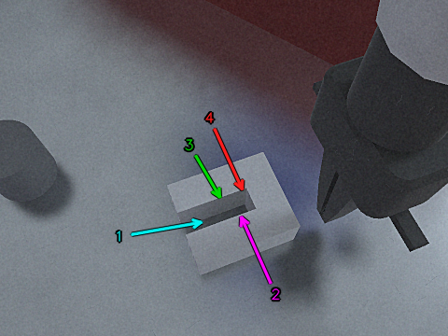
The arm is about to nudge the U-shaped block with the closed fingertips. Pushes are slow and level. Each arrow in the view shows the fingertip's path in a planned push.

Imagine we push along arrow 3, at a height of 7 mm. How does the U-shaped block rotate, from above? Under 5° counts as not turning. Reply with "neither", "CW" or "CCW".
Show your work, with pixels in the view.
The push goes from (195, 156) to (219, 196).
In the view, it goes mostly down.
The center of mass is at (235, 211). Projected to the push's height, it's at (235, 216).
The push's line passes through the center of mass.
Pushing down, through the center of mass, slides it with almost no turn.
Answer: neither
